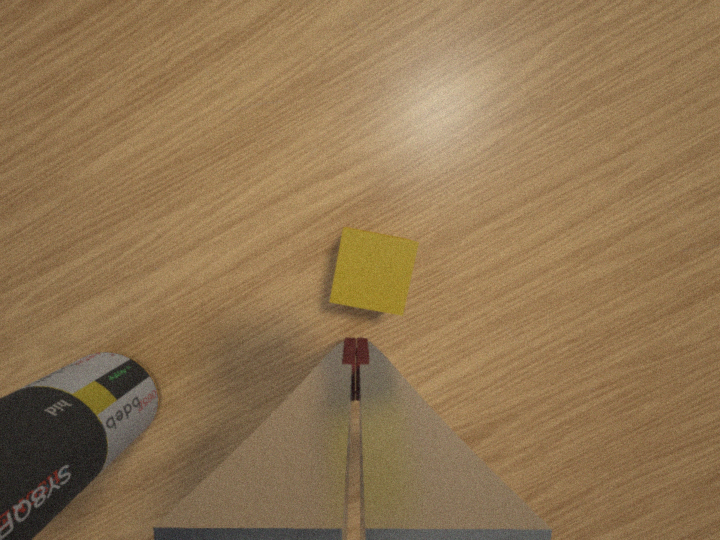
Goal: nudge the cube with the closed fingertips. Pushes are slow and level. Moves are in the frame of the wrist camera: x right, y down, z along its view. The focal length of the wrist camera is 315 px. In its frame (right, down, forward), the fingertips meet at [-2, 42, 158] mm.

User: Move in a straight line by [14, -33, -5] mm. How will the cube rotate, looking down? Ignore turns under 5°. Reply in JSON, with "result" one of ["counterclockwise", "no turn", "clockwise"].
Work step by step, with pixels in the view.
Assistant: The push goes from [355, 352] to [384, 287].
In the view, it goes mostly up.
The center of mass is at [371, 267].
The push's line passes right of the center of mass.
Pushing up, right of the center of mass, turns it counterclockwise.
Answer: {"result": "counterclockwise"}

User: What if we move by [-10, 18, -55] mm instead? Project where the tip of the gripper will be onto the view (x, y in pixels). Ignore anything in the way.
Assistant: [322, 452]

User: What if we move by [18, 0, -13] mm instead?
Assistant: [394, 360]

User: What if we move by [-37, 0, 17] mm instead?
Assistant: [290, 344]

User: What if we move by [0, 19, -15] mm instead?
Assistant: [355, 402]

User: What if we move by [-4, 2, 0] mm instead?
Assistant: [347, 356]

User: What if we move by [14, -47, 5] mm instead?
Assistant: [383, 259]

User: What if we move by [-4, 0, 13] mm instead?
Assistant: [349, 346]
